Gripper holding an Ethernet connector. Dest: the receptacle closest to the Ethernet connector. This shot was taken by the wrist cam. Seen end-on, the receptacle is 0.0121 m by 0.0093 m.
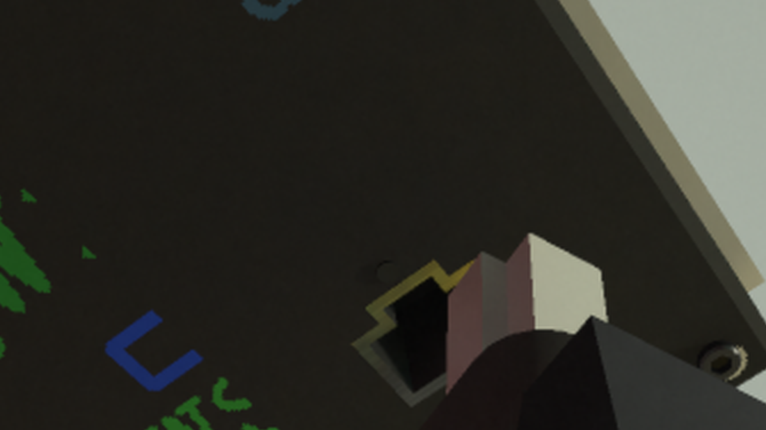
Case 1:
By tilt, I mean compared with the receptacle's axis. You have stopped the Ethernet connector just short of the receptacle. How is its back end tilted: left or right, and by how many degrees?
Left, 9°

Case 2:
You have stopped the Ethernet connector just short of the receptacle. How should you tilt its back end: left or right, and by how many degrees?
Right, 9°

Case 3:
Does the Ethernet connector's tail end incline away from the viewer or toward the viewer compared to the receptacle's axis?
away

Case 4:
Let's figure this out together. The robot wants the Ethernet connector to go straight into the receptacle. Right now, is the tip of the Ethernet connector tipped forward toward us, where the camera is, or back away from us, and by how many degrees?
Forward toward us, 4 degrees.

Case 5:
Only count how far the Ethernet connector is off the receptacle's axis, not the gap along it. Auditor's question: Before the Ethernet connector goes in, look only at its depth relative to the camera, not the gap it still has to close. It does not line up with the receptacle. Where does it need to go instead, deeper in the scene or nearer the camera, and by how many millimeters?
Deeper in the scene, 9 mm

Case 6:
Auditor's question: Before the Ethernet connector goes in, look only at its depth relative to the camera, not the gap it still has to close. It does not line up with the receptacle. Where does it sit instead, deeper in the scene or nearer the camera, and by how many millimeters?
Nearer the camera, 9 mm

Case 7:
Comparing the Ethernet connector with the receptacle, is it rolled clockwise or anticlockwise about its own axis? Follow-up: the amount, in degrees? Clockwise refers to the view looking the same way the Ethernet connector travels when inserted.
24° anticlockwise

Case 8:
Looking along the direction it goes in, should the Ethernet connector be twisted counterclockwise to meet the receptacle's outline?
No.
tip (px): x=523, y=301
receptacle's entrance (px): x=443, y=334
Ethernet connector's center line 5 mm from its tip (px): x=525, y=341
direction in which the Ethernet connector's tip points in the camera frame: [0.01, -0.69, 0.73]
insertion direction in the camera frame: [-0.12, -0.60, 0.79]
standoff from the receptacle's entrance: 12 mm
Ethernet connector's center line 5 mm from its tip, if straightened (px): x=534, y=335
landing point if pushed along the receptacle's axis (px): x=501, y=233
